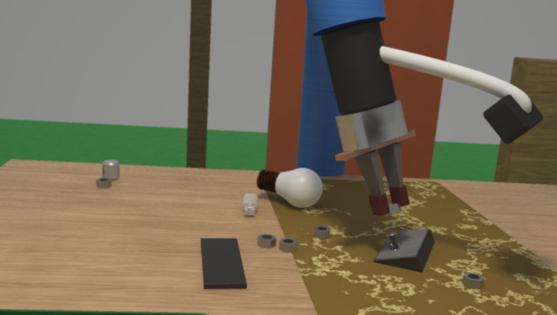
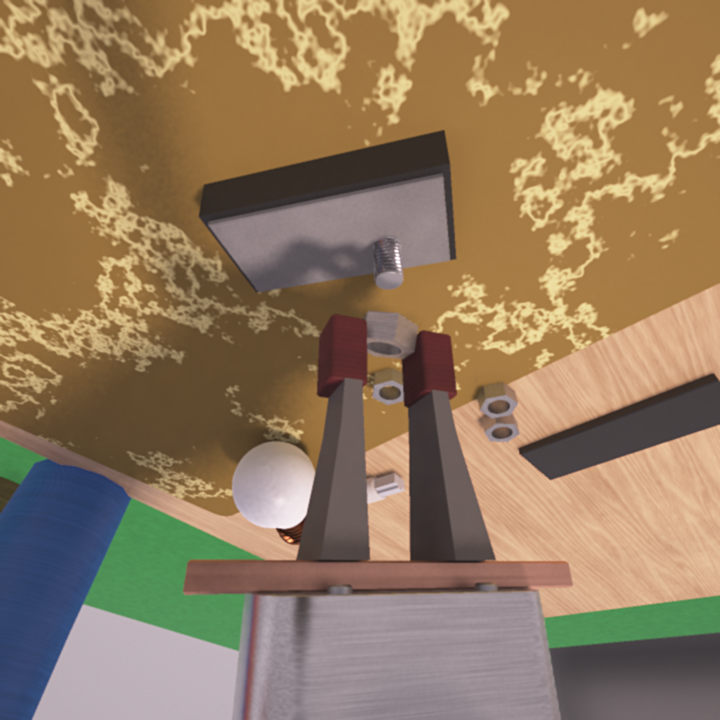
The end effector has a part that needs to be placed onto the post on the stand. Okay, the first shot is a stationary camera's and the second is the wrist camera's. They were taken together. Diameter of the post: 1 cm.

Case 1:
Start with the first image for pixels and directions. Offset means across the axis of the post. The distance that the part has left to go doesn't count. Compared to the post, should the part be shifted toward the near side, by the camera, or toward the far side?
Toward the far side, 1 mm.

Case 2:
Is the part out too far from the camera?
No

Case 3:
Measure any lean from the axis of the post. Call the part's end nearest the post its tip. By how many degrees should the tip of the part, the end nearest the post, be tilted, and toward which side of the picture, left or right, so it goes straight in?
3° to the left

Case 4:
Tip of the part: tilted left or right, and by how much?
Right by 3°

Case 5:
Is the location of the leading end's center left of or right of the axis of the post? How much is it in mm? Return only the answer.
5 mm right

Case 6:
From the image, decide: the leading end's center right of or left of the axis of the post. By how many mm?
5 mm right

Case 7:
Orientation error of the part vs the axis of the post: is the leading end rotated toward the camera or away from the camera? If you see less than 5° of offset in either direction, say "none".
Toward

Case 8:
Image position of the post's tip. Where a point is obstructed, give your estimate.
(391, 233)

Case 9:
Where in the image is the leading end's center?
(392, 213)

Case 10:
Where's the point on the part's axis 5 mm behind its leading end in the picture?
(391, 208)

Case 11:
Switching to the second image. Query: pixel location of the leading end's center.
(388, 322)

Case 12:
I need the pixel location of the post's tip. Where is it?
(389, 281)

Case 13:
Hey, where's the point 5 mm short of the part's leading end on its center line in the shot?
(385, 337)

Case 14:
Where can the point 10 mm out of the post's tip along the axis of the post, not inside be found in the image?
(390, 305)

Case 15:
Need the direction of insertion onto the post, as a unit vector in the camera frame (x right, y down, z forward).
[-0.01, -0.88, 0.48]

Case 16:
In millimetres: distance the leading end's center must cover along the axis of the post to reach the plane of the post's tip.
20 mm

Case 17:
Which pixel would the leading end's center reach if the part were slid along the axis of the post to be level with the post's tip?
(385, 271)

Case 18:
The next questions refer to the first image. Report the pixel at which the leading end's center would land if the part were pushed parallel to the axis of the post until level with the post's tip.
(396, 232)

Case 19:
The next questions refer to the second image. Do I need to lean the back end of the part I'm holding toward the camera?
Yes.

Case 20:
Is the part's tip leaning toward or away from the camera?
It's leaning toward the camera.
